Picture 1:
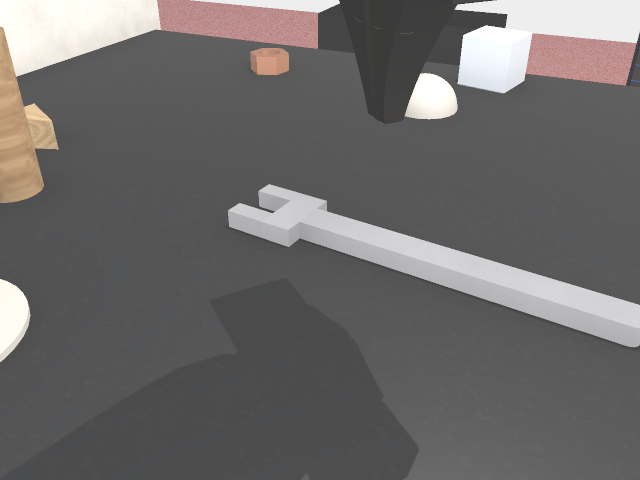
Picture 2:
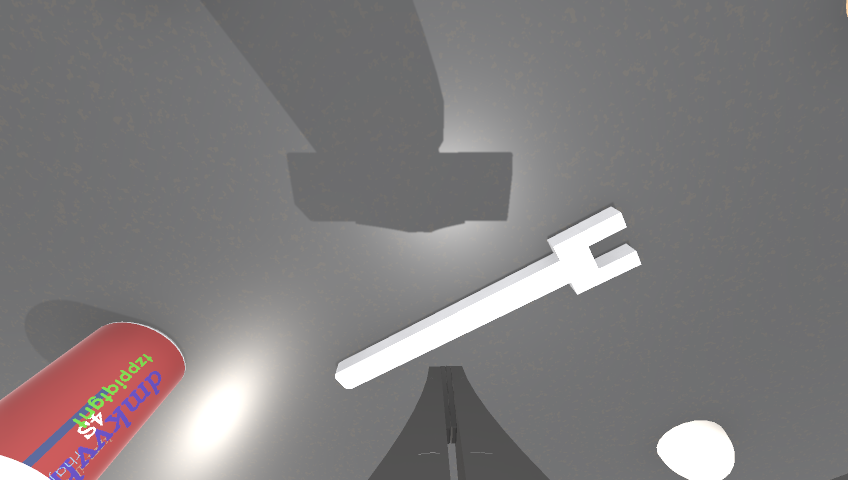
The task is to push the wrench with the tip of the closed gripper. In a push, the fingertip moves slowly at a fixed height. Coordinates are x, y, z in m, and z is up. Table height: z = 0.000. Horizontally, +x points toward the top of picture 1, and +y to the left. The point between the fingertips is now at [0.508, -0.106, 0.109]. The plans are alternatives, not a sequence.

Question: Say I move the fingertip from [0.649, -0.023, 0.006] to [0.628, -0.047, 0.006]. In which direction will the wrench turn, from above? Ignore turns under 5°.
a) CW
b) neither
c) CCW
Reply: b

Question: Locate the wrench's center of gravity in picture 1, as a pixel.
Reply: [399, 251]

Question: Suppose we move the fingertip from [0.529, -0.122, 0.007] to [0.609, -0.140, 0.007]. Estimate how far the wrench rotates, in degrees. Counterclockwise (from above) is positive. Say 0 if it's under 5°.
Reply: 23

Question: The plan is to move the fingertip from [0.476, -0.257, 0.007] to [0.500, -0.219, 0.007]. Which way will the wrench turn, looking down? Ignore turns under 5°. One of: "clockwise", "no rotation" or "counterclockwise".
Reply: no rotation

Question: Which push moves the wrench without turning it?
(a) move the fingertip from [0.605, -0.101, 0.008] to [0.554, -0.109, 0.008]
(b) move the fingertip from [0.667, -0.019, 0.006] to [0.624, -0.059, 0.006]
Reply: (b)

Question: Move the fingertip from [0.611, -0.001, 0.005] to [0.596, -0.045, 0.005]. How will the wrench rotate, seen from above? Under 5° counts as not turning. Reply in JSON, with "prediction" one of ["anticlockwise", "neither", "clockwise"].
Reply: {"prediction": "neither"}

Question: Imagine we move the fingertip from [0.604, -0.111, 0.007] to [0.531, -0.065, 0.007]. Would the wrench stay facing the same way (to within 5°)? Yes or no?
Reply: No

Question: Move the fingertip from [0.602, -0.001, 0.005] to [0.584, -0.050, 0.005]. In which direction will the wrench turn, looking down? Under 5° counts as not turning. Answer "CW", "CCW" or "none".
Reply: none
